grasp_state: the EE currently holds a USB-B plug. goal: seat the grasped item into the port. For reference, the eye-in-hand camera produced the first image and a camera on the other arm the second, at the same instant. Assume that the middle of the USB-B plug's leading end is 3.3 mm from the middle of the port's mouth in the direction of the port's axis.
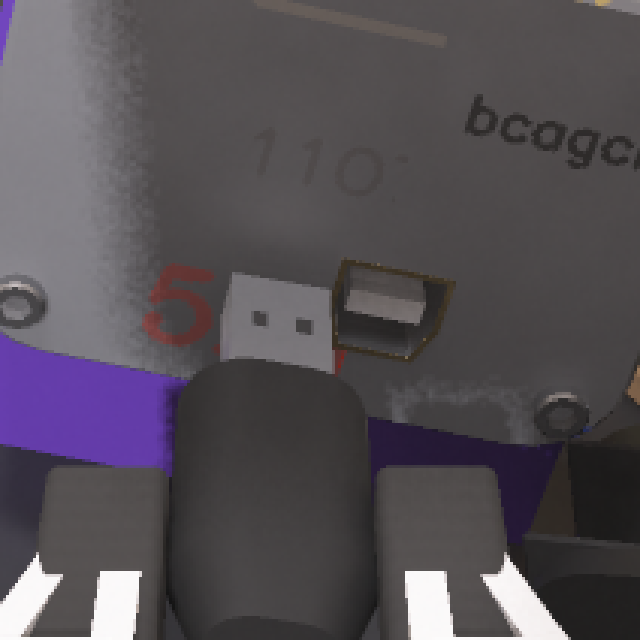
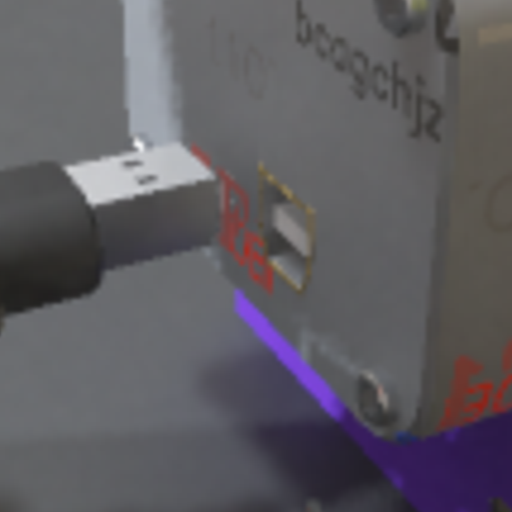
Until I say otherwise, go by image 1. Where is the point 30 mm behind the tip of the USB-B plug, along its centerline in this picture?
[272, 592]

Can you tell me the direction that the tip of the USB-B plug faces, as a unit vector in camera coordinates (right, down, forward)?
[0.00, -0.39, 0.92]

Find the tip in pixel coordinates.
[272, 315]

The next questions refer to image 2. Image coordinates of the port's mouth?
[284, 234]

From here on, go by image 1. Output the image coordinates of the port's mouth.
[385, 312]

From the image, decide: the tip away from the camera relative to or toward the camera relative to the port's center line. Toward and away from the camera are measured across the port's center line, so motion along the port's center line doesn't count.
Toward

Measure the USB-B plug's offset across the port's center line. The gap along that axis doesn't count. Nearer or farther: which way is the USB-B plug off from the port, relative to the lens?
Nearer

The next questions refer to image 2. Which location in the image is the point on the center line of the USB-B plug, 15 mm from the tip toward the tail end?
[41, 232]

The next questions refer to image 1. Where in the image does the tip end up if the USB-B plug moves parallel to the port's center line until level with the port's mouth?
[272, 290]

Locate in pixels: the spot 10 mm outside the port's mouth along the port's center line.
[392, 391]

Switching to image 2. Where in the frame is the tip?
[200, 195]

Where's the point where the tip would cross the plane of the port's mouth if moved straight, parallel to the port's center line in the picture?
[234, 187]

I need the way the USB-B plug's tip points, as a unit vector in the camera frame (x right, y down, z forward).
[0.92, -0.24, 0.32]
